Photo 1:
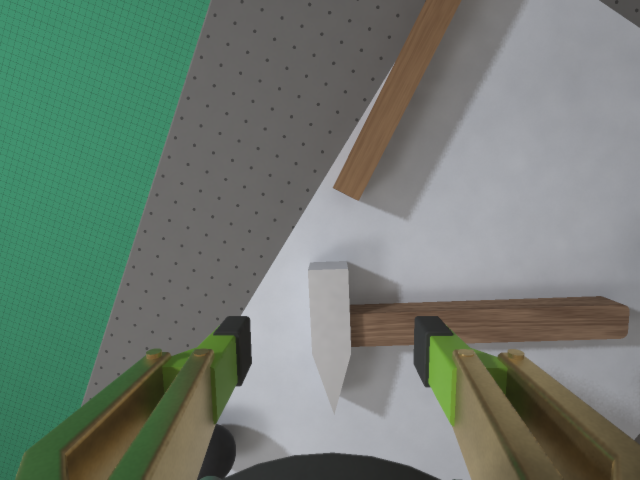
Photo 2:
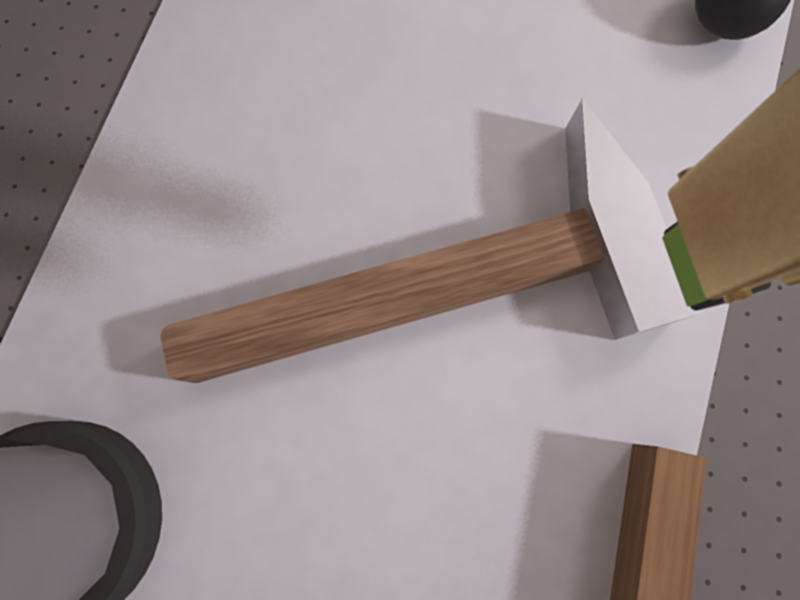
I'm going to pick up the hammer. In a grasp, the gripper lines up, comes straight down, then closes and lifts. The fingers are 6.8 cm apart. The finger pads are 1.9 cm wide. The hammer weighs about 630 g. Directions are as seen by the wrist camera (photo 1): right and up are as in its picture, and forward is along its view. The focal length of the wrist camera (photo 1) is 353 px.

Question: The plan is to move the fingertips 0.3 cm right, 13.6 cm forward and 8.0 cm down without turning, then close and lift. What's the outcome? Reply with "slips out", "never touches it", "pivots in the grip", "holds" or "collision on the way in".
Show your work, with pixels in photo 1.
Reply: Open fingertips: (287, 391) and (372, 392)
Their height above the table: 0.8 cm
Way in: clear.
The fingers overlap it by 2.0 cm from their tips.
Width at the pads: 0.9 cm
Once gripped, the pads press on it about 15° from head-on.
Weight: about 630 g
Center of mass: (346, 322), 5.9 cm horizontally from the middle of where it's gripped
That's more twist than the pads can resist.
Answer: pivots in the grip

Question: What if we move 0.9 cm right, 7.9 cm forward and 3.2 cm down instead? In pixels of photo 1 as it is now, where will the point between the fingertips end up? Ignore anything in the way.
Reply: (341, 356)

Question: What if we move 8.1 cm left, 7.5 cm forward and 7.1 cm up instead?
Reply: (200, 194)

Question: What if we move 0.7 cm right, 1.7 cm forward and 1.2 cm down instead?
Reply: (344, 355)

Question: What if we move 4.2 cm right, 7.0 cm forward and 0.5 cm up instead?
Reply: (396, 300)

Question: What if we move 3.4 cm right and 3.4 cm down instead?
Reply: (412, 421)

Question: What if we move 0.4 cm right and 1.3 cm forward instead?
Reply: (340, 332)

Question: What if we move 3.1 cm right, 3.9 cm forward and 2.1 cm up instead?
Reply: (387, 279)

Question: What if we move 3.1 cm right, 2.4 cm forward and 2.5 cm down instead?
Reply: (393, 377)
